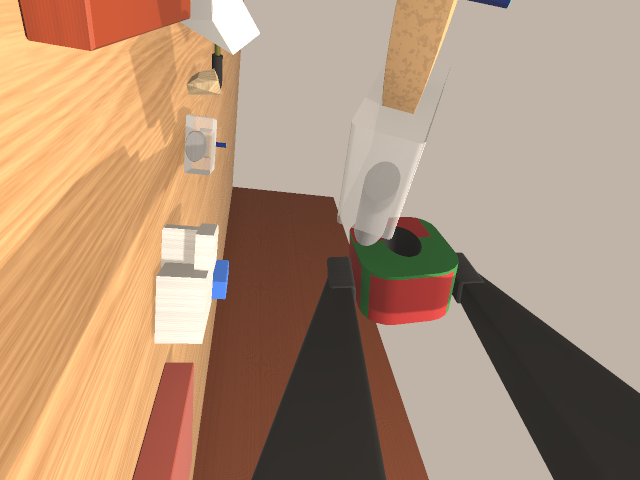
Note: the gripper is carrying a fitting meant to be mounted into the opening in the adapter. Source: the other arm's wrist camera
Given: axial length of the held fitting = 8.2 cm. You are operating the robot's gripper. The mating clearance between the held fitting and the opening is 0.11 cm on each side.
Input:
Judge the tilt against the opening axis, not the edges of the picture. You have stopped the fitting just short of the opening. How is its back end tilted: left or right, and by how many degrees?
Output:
Right, 8.7°

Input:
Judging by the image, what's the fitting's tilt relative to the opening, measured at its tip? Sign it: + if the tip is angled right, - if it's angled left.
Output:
-8.7°

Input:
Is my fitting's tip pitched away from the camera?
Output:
Yes.

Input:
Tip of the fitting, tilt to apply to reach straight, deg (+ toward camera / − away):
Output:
19.9°

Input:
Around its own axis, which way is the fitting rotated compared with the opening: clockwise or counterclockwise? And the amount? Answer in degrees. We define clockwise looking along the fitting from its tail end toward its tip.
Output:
Clockwise, 27.9°

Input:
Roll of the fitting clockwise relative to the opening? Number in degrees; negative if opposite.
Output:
27.9

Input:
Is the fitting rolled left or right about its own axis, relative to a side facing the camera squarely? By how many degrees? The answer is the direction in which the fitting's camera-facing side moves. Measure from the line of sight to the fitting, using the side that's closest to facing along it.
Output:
Left, 4.9°

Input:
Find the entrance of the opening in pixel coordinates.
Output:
[401, 240]

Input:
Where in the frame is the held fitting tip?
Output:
[369, 227]

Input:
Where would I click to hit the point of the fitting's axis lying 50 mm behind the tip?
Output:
[414, 60]

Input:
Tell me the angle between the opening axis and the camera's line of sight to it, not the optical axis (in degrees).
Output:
58.8°

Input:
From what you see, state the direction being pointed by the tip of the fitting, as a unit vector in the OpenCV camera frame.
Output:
[-0.07, 0.62, 0.78]

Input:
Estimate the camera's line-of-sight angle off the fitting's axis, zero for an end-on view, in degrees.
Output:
40.8°

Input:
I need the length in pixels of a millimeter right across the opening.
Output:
3.4

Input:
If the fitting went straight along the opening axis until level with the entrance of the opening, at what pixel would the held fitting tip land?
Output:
[369, 241]
